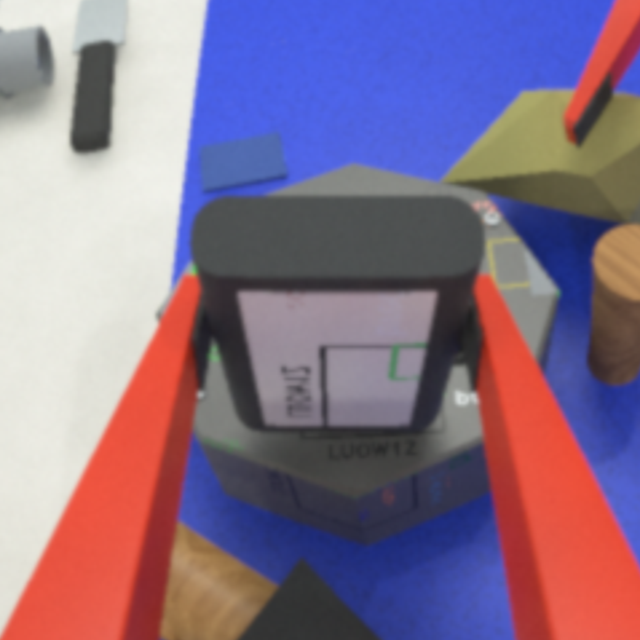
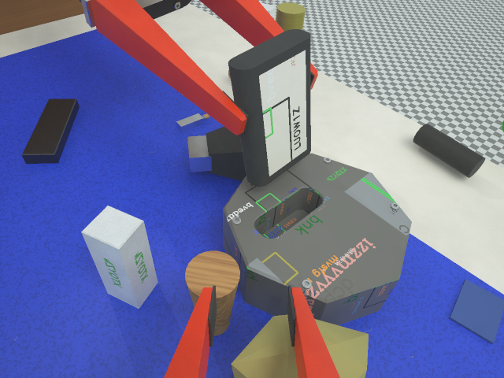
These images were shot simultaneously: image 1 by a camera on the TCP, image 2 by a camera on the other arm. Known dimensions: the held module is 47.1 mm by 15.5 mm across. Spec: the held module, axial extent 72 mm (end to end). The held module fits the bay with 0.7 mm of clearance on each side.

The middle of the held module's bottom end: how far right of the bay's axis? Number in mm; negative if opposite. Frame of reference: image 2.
-11
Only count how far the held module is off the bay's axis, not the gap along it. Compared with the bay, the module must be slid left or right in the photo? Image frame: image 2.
Right
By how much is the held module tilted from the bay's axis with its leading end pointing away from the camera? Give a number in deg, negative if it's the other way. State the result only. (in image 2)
-0.2
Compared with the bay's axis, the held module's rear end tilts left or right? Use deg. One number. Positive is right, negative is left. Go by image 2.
-9.6
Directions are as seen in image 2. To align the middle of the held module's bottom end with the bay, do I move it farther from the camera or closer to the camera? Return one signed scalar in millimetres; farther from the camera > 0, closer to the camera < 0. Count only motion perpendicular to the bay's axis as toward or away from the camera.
-26
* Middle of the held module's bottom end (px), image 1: (337, 401)
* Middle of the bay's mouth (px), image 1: (397, 340)
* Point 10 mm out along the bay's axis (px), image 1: (395, 319)
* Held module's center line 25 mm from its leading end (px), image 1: (337, 358)
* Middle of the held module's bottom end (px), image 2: (279, 163)
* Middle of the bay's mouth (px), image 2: (289, 210)
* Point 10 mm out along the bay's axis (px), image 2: (292, 199)
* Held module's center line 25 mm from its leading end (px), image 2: (277, 129)
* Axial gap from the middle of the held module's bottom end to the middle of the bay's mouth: 12 mm
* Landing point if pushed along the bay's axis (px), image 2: (277, 177)
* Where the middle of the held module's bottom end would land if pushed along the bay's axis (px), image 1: (342, 425)
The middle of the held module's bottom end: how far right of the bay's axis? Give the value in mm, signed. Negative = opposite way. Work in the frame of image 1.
-16
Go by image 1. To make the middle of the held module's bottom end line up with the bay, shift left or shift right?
Right
